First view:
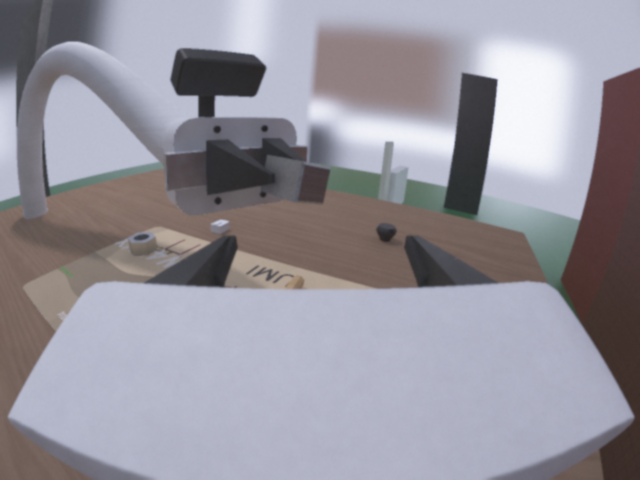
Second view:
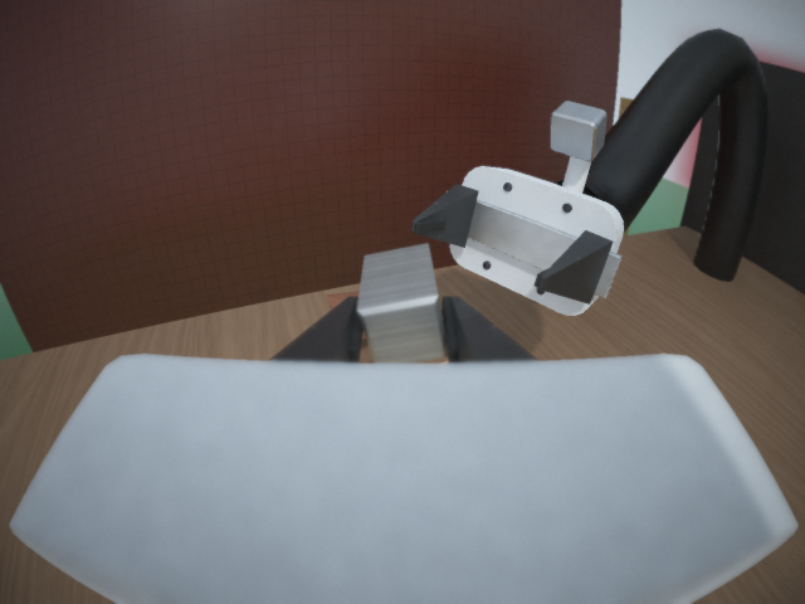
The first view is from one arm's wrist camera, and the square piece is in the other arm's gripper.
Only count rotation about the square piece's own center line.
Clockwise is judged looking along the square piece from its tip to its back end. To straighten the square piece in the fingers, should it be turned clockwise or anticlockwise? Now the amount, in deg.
Anticlockwise, 11°
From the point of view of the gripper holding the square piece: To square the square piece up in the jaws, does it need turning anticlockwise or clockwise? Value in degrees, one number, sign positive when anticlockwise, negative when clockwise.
-11
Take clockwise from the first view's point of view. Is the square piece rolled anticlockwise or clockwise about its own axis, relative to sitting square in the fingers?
Clockwise
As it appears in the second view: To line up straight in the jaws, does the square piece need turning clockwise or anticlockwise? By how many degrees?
Clockwise, 11°
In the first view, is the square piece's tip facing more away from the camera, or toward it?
Toward
